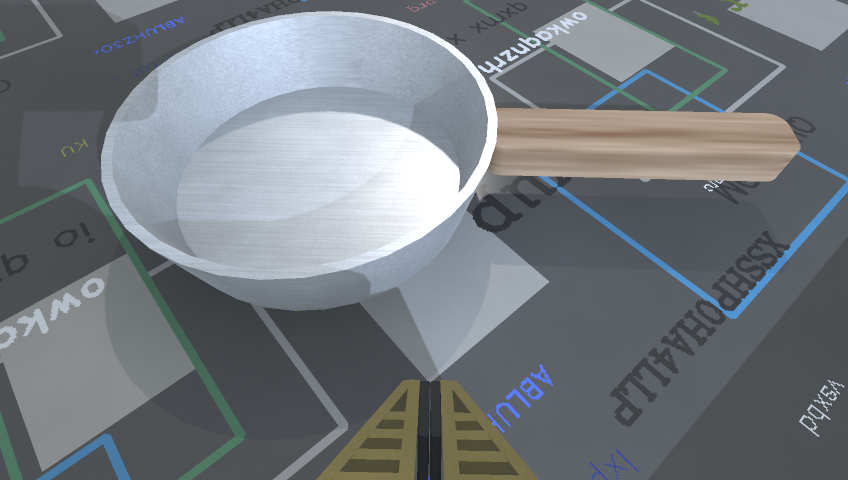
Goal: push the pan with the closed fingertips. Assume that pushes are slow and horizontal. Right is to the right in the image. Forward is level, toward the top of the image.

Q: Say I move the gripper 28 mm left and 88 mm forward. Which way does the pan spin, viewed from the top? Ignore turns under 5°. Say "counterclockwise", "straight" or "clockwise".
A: straight

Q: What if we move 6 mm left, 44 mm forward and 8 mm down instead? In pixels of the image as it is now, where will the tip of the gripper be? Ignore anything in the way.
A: (409, 270)

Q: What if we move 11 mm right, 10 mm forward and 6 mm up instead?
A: (473, 356)

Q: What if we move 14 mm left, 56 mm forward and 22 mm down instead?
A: (388, 263)

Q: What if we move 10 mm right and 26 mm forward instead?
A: (464, 308)
